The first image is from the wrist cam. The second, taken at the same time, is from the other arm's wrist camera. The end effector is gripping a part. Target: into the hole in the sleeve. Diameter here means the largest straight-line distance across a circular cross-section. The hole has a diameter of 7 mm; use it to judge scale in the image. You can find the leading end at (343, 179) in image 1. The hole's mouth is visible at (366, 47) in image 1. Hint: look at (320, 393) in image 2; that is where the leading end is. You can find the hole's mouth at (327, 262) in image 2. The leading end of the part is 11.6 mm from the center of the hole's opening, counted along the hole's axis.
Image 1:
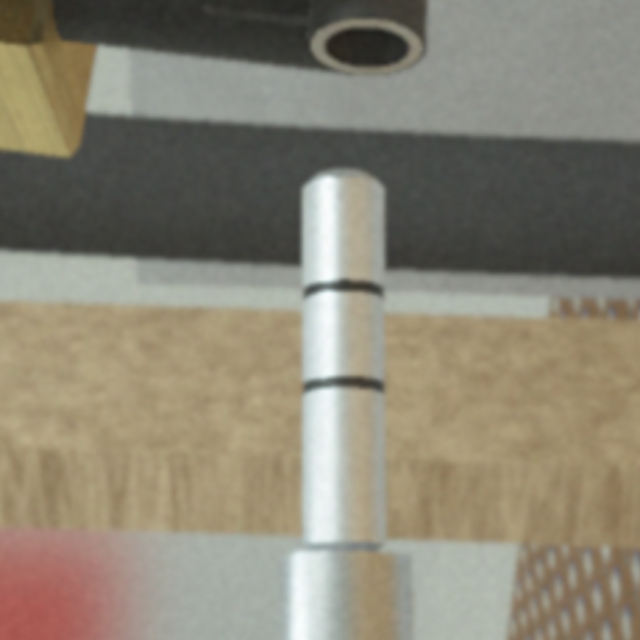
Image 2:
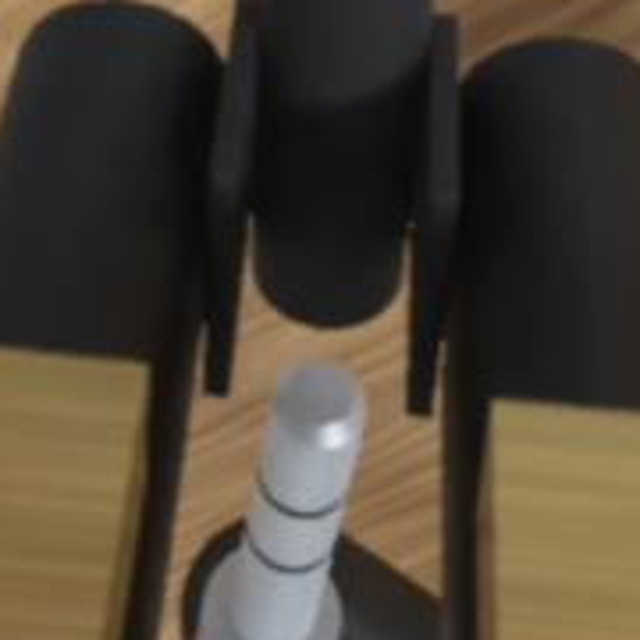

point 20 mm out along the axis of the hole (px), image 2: (313, 450)
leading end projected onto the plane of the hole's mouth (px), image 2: (328, 281)
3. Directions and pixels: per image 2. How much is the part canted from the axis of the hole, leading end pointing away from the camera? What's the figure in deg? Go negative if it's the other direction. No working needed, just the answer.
-3
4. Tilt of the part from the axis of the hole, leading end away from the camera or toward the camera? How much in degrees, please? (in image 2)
toward, 3 degrees
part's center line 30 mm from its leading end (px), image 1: (344, 557)
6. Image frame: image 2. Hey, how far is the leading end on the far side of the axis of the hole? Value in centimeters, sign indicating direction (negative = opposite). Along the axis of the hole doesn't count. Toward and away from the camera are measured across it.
-0.13
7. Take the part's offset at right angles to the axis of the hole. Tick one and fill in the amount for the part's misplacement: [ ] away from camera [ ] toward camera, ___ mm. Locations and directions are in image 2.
Toward camera, 1.3 mm
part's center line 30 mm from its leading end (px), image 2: (271, 612)
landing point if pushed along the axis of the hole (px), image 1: (350, 45)
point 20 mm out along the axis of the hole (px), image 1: (354, 281)
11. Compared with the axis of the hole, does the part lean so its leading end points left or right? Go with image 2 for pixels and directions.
right
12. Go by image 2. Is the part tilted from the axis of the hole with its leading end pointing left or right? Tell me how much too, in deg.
right, 5 degrees
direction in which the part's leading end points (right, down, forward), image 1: [0.00, -0.99, 0.14]
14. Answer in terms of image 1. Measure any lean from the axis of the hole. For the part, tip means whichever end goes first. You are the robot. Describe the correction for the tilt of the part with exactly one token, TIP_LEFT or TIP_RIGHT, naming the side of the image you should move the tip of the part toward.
TIP_RIGHT
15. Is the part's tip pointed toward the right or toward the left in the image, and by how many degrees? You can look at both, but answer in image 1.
Toward the left, 3°
